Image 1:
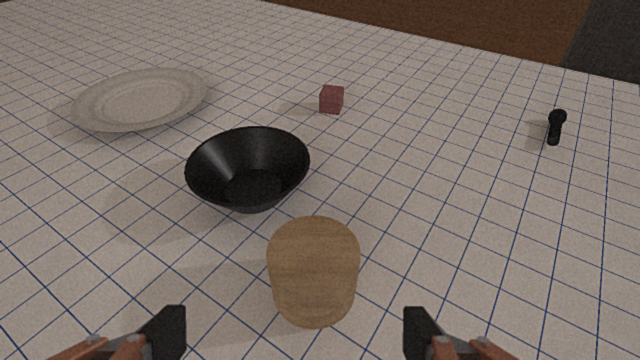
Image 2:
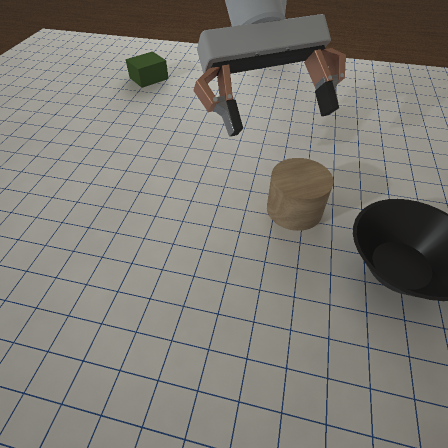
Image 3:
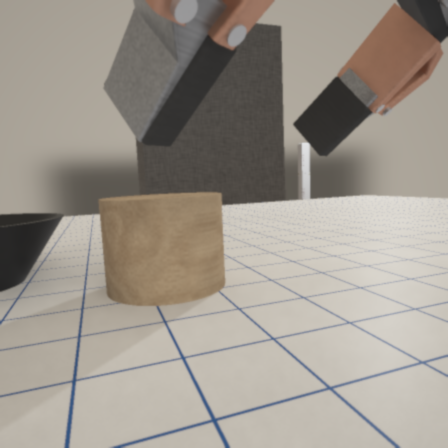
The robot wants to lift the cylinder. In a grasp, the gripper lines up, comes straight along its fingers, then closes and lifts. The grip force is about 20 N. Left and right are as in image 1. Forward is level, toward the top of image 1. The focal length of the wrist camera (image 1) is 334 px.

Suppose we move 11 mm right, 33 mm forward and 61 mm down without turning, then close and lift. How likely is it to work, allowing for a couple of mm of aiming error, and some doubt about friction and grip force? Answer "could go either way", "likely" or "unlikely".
unlikely
